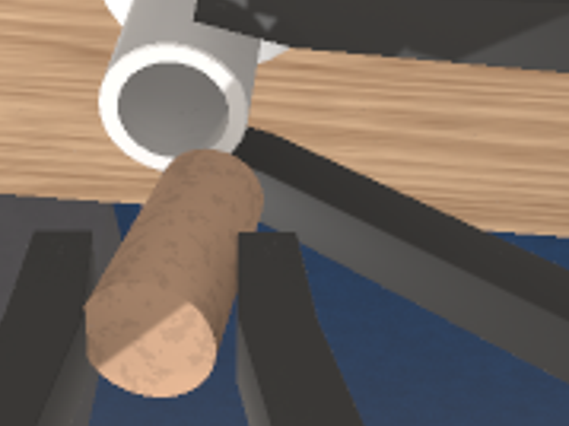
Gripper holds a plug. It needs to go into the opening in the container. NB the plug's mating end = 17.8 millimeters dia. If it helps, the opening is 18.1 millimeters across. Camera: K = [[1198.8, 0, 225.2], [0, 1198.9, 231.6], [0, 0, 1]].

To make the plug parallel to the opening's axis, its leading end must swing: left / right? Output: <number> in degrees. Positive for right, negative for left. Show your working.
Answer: Leading end at x=211, y=195
30 mm back along its center line: x=163, y=304
If it were straight, that would be at x=187, y=320
The difference has a component of 27.1 px left
At about 7.21 px/mm, that's 27.1 / 7.21 = 3.8 mm
Its tail end leans asin(3.8 / 30) = 7° that way, so its leading end points right
=> -7

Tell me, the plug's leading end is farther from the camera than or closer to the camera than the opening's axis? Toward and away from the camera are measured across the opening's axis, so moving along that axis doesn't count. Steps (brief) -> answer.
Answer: Leading end at x=211, y=195, opening at x=173, y=111
Gap along the axis ≈ 9.1 mm
Pushed straight in, it lands at x=217, y=163
Its miss has a component of 40.6 px farther from the camera
Scale that way ≈ 5.13 px/mm
Offset = 40.6 / 5.13 = 7.9 mm
=> Farther

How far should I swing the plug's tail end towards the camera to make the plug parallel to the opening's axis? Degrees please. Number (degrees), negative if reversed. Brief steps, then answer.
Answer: Leading end at x=211, y=195
30 mm back along its center line: x=163, y=304
If it were straight, that would be at x=187, y=320
The difference has a component of 9.2 px closer to the camera
At about 5.37 px/mm, that's 9.2 / 5.37 = 1.7 mm
Its tail end leans asin(1.7 / 30) = 3° that way, so its leading end points farther from the camera
=> -3

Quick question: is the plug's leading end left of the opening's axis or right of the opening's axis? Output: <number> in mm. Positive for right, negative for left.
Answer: +9.0
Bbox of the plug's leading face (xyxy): [160, 148, 263, 240]
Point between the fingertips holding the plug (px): x=166, y=264
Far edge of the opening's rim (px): x=163, y=156
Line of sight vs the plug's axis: 33°
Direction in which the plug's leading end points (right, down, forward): [0.21, -0.53, 0.82]
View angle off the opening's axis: 33°
